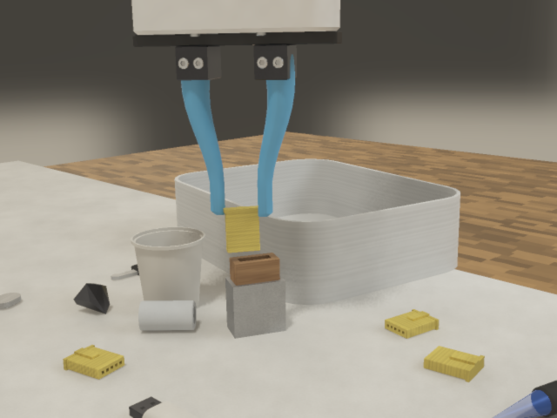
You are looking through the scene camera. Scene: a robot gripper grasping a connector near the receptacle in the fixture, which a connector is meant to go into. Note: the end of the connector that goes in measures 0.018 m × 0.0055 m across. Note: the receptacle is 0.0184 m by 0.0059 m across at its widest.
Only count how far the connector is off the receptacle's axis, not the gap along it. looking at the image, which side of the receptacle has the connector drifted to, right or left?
left

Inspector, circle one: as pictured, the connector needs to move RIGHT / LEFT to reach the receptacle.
Right

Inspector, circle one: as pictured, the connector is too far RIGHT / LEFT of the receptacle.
Left

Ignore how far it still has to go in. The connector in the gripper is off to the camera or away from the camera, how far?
To the camera, 4.1 mm.
